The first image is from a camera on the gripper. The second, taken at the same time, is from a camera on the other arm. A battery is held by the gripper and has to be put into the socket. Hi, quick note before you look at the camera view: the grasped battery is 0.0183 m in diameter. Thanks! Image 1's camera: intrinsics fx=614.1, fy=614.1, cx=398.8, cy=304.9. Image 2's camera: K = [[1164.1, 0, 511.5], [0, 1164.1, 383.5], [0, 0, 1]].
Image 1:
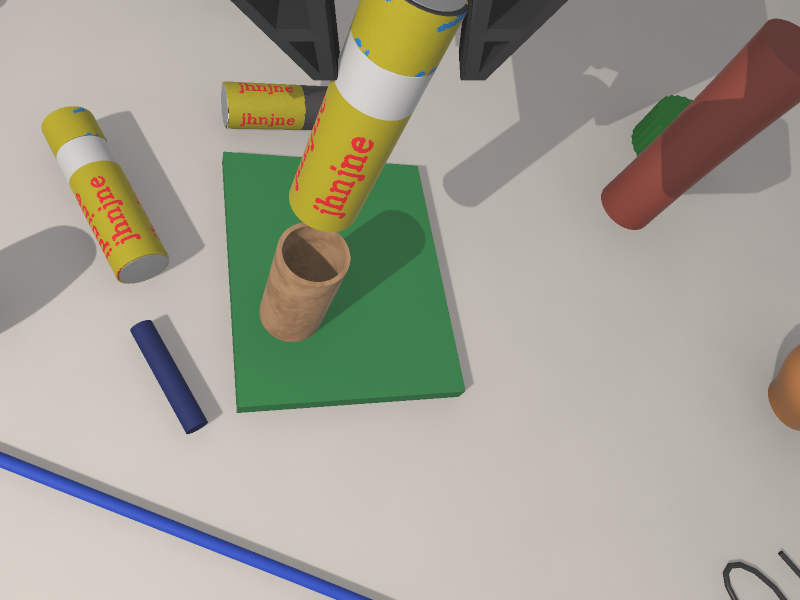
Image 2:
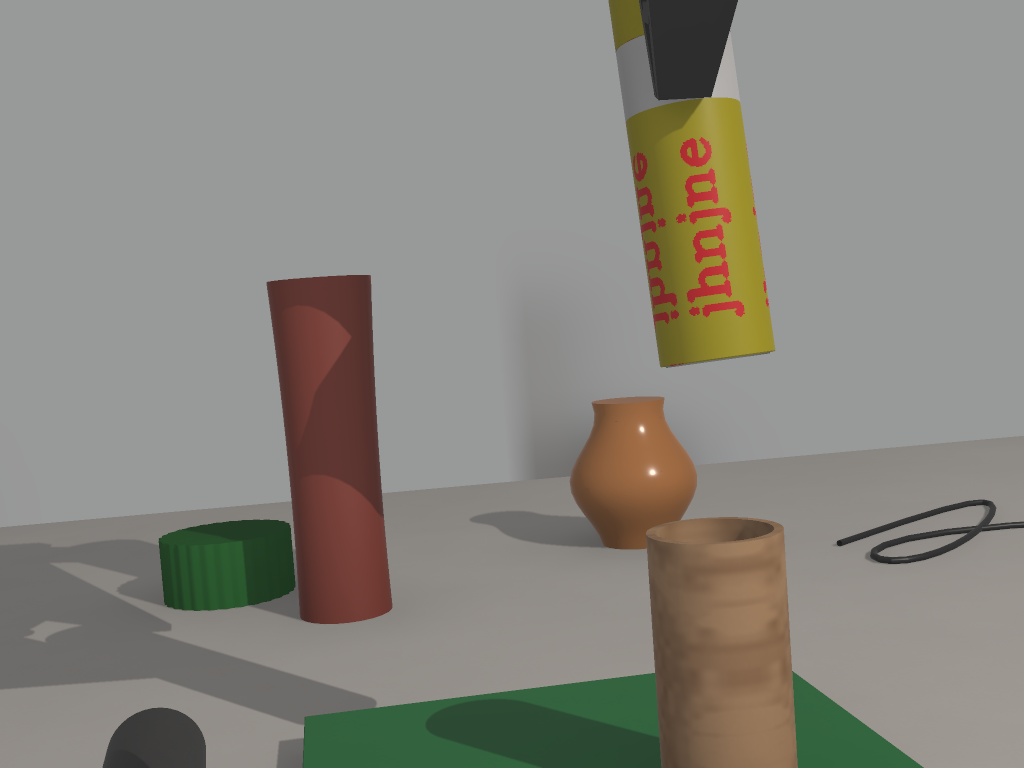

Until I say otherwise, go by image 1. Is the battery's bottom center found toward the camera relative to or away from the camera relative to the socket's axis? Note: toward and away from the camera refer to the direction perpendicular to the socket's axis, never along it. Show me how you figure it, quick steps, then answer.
Image 1: bottom at (323, 203), socket at (314, 253)
Image 2: bottom at (717, 360), socket at (714, 530)
Let g be the gap along the axis, d the offset away from image 1's camera, and s the offset to the right in image 1
s ≈ -2.5 mm
In image 1 it looks 12.8 mm out along the axis: 0.54 g + 0.84 d + 0.01 s = 12.8
In image 2 it looks 26.7 mm out along the axis: 0.98 g + 0.02 d + 0.2 s = 26.7
Solving: g = 27.8 mm, d = -2.6 mm
Answer: Toward
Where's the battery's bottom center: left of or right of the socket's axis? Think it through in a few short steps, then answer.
Bottom at (323, 203), socket at (314, 253)
Gap along the axis ≈ 27.8 mm
Pushed straight in, it lands at (304, 256)
Its miss has a component of 8.5 px left
Scale that way ≈ 3.39 px/mm
Offset = 8.5 / 3.39 = 2.5 mm
Answer: Left
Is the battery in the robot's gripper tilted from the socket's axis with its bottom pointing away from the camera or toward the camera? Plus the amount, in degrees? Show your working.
Bottom at (323, 203)
50 mm back along its center line: (394, 47)
If it were straight, that would be at (378, 54)
The difference has a component of 14.2 px away from the camera
At about 3.48 px/mm, that's 14.2 / 3.48 = 4.1 mm
Its back end leans asin(4.1 / 50) = 5° that way, so its bottom points toward the camera
Answer: Toward, 5 degrees
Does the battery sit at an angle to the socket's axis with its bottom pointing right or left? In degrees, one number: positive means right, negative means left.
-3
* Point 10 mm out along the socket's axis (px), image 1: (321, 236)
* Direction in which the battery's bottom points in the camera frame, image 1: [-0.37, 0.48, 0.80]
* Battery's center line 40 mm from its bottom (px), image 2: (682, 112)
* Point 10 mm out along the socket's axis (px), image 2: (710, 469)
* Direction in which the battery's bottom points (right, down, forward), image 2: [0.14, 0.99, 0.00]
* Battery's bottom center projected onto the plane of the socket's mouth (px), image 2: (728, 532)
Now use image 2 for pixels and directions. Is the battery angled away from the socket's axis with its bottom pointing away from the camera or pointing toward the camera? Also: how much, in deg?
Toward, 3 degrees
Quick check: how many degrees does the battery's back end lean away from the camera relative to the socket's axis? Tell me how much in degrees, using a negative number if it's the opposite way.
3
